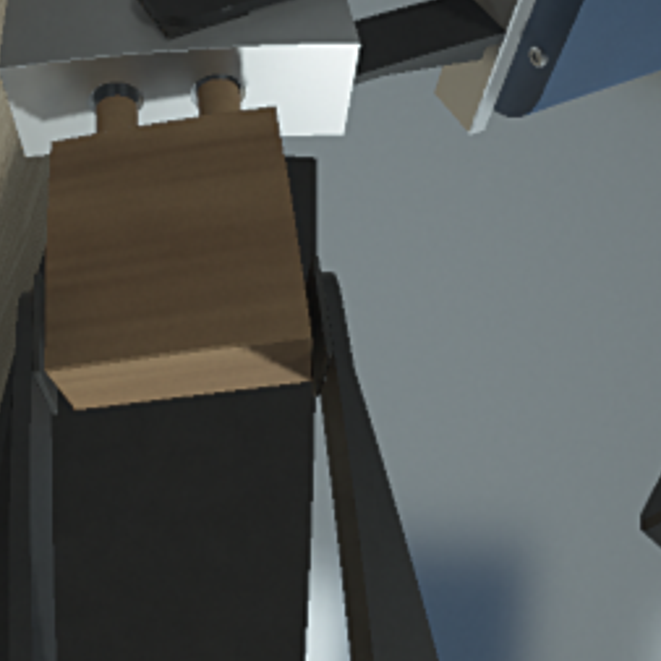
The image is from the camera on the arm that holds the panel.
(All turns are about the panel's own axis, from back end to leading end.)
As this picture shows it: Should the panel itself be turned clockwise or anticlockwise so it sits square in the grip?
Clockwise
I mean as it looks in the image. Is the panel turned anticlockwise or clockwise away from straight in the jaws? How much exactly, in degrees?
8° anticlockwise
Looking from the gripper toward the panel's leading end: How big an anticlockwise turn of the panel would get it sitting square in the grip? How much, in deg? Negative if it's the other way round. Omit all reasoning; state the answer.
-8
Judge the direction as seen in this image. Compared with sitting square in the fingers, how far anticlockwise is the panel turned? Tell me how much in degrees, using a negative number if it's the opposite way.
8
